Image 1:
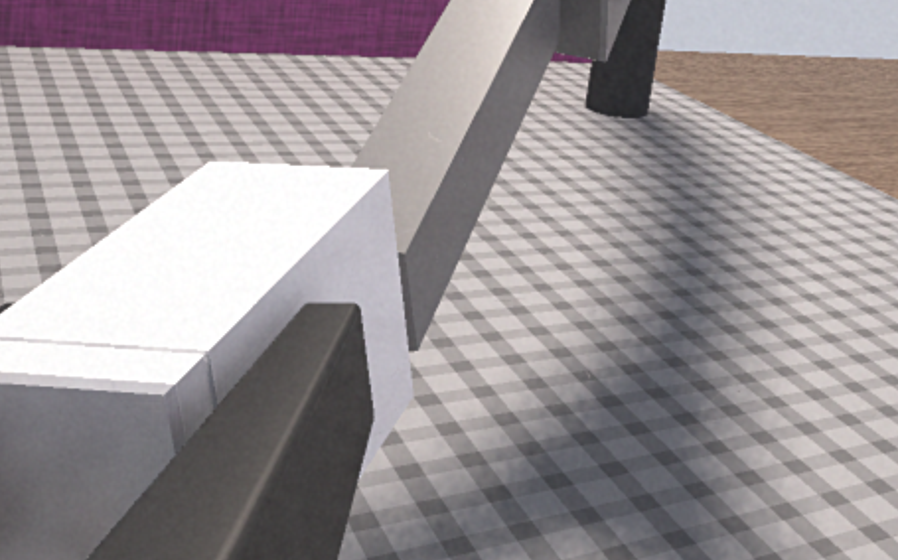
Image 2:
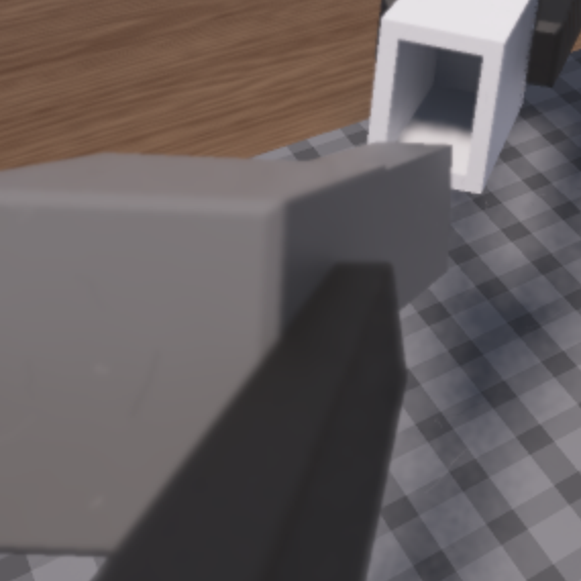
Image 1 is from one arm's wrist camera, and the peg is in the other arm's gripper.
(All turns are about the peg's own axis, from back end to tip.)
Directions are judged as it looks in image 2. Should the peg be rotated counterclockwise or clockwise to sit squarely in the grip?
Counterclockwise
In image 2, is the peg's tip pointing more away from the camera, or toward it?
Away
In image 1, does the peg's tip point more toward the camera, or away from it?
Toward
